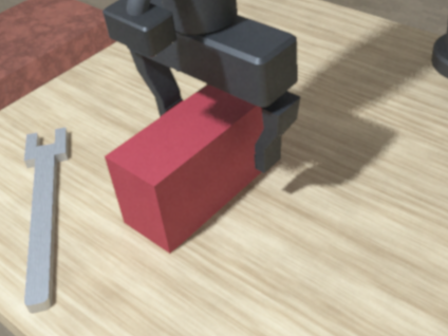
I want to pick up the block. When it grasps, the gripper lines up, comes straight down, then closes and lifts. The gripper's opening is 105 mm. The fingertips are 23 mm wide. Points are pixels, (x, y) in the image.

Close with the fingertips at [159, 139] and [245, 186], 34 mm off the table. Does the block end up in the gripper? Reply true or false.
true
